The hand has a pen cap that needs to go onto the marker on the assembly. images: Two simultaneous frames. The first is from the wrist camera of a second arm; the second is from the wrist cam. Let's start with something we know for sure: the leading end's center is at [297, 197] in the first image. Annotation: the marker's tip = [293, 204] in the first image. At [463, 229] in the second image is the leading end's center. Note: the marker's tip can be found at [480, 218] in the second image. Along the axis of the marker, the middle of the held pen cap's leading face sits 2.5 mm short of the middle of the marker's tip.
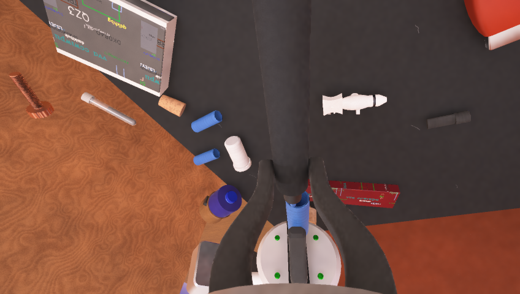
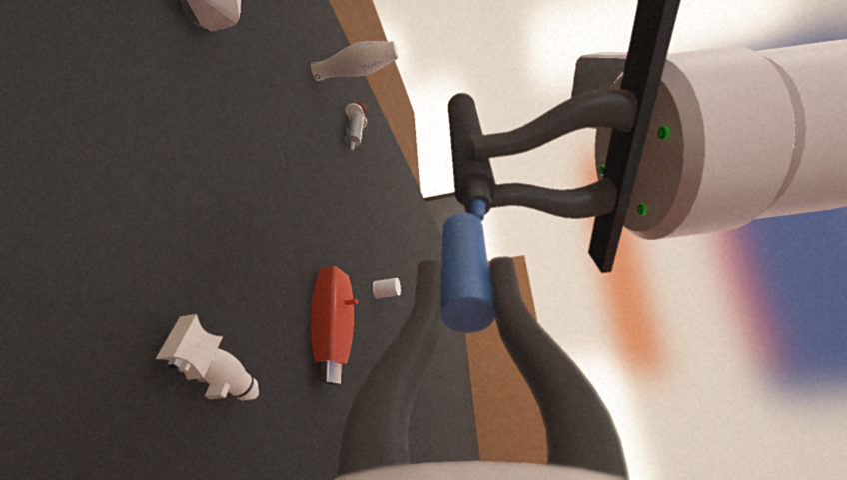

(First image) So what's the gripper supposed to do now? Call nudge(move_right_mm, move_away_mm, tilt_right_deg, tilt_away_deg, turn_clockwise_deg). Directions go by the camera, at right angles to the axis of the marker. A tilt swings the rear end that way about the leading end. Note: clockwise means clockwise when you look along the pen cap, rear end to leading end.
nudge(-2.8, -6.6, 0, -1, 0)
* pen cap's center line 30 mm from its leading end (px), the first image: [298, 221]
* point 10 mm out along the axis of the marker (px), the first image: [293, 213]
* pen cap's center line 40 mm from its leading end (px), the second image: [468, 311]
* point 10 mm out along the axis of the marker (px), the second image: [482, 234]
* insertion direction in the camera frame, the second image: [0.02, -0.61, 0.79]
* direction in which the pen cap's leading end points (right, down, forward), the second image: [0.05, -0.61, 0.79]
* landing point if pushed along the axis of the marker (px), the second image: [462, 225]
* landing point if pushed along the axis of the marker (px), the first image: [297, 195]
